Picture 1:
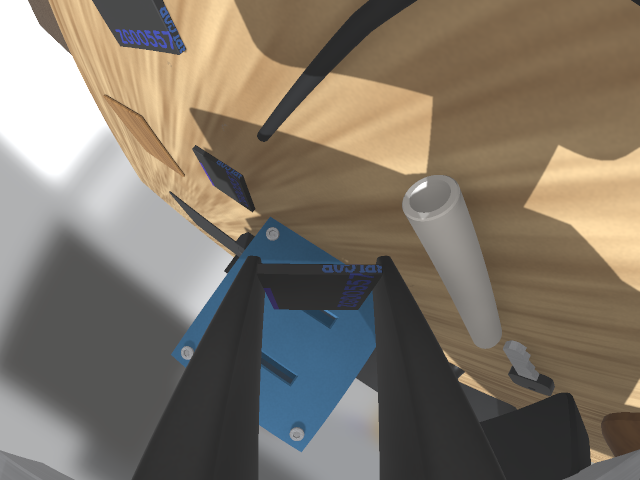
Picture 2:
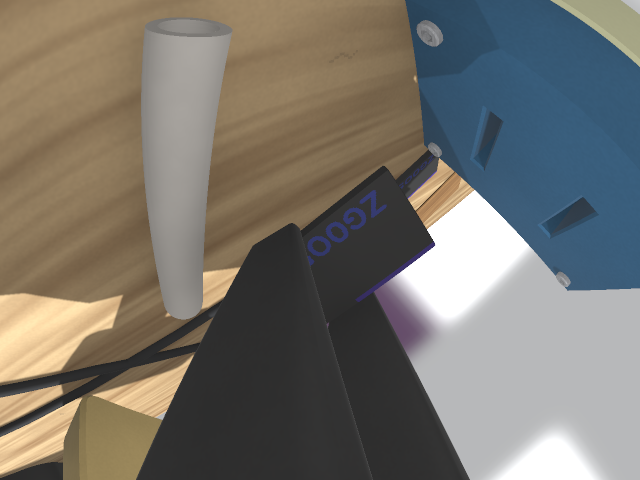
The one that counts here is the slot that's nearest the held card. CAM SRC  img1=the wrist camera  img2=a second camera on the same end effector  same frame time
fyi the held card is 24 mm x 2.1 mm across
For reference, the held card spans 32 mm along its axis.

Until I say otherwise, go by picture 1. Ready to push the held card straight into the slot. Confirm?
Not yet. Swing the held card's rear end 2.7 degrees left and 6.6 degrees toward the bottom of the picture, pivoting on its leading end. Turn it 33.8 degrees clockwise, as seen from its rear end. Shift the held card 5 mm left and 4 mm toward the top of the picture. Then slide it straight in.
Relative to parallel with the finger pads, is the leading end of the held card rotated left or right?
left
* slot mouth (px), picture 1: [303, 302]
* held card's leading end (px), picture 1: [316, 306]
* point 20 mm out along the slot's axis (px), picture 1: [299, 294]
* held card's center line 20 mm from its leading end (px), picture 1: [318, 287]
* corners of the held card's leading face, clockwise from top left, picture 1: [274, 302], [357, 303], [358, 310], [274, 309]
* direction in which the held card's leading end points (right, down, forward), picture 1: [-0.03, 0.43, 0.90]
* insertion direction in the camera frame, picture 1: [0.02, 0.33, 0.94]
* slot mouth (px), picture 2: [484, 143]
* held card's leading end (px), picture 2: [413, 209]
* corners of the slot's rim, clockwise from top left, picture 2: [485, 109], [500, 121], [482, 169], [471, 160]
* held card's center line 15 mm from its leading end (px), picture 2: [354, 254]
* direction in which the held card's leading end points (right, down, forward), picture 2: [0.77, -0.60, -0.20]
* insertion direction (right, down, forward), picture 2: [0.71, -0.69, -0.14]
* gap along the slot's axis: 24 mm
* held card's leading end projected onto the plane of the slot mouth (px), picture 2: [489, 131]
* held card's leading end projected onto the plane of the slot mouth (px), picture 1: [317, 313]
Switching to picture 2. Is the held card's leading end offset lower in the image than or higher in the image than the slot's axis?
higher
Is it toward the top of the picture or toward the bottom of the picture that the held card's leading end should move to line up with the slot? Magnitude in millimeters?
1 mm down
